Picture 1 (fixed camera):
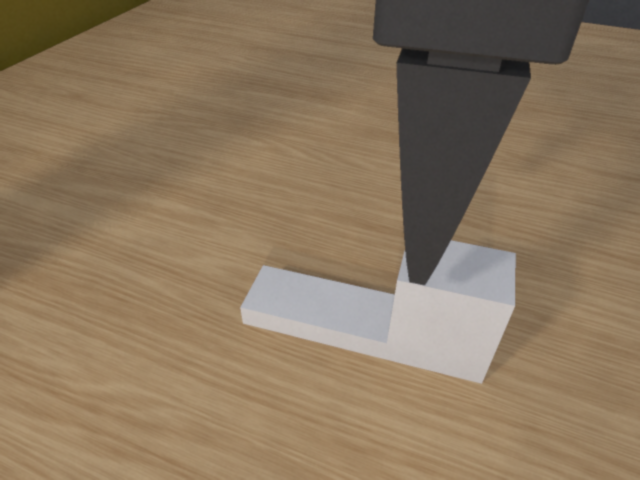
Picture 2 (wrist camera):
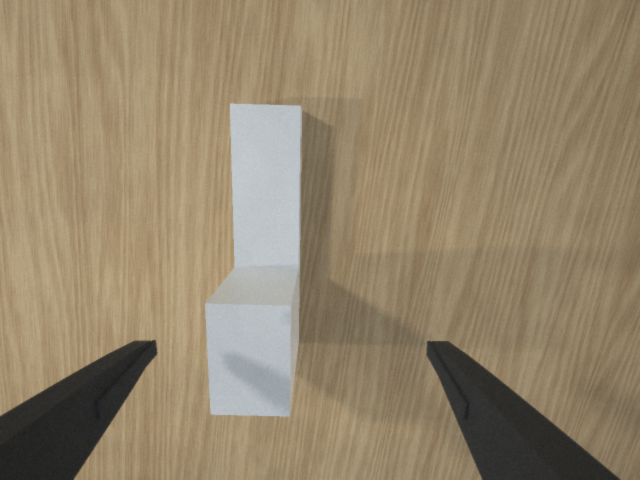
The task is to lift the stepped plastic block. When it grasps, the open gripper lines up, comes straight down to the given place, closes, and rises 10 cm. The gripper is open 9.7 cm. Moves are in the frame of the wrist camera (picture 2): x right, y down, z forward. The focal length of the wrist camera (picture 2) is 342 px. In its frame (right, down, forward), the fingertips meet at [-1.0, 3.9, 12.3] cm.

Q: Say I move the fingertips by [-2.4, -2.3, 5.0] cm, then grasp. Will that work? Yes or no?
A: Yes

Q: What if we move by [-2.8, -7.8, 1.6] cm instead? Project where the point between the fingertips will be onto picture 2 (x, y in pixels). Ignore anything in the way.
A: [227, 143]

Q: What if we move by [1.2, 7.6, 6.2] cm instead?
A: [323, 451]

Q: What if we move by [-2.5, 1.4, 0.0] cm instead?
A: [221, 387]
